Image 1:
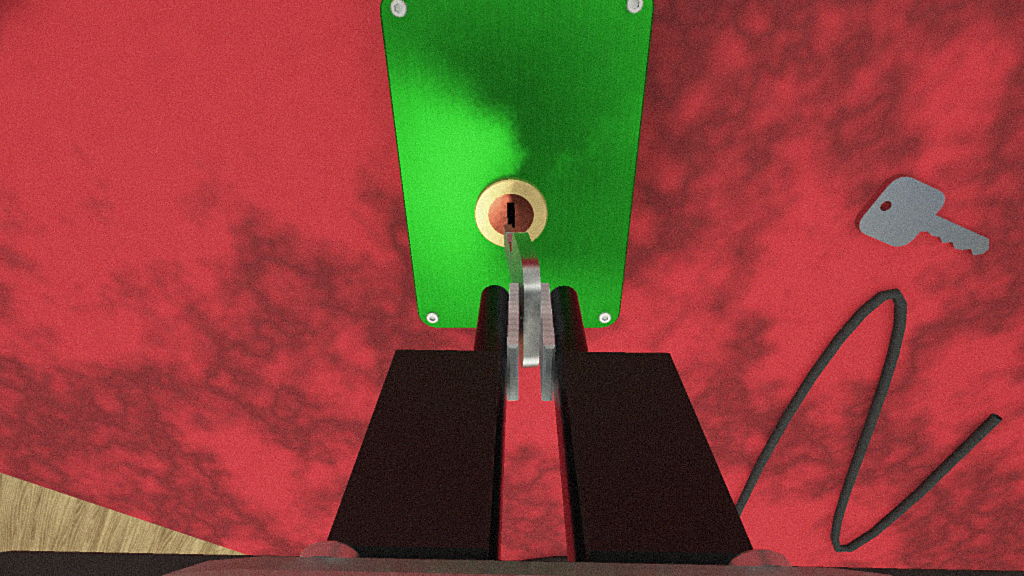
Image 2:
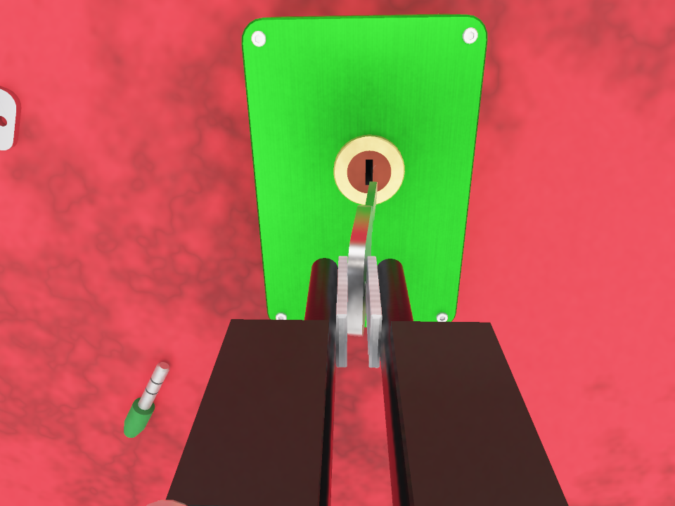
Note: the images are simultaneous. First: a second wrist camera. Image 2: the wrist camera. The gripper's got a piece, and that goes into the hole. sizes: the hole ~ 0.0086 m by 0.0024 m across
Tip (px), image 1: (507, 232)
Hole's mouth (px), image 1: (511, 215)
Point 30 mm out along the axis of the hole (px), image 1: (509, 260)
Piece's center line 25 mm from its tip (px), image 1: (516, 266)
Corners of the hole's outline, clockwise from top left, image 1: (506, 202), (514, 202), (514, 228), (507, 228)
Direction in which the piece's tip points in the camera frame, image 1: [-0.09, -0.41, 0.91]
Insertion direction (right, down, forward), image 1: [0.02, -0.50, 0.87]
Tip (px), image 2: (373, 190)
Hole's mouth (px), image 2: (369, 172)
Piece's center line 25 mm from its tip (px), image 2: (366, 232)
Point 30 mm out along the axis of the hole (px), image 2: (373, 206)
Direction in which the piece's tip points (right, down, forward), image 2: [0.13, -0.53, 0.84]
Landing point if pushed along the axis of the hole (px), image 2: (371, 175)
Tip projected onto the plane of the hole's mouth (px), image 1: (508, 212)
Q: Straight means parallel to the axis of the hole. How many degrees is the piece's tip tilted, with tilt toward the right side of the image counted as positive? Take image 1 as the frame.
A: -6°
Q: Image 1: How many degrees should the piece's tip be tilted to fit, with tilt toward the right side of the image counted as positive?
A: 6°
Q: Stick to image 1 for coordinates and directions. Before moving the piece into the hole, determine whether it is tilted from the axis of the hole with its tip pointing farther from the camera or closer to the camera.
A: Farther
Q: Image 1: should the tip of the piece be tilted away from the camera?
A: no
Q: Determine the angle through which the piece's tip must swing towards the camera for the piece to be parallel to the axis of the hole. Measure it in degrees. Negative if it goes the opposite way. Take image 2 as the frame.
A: -5
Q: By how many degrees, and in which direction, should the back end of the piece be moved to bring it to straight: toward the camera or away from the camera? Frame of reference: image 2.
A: 5°, toward the camera
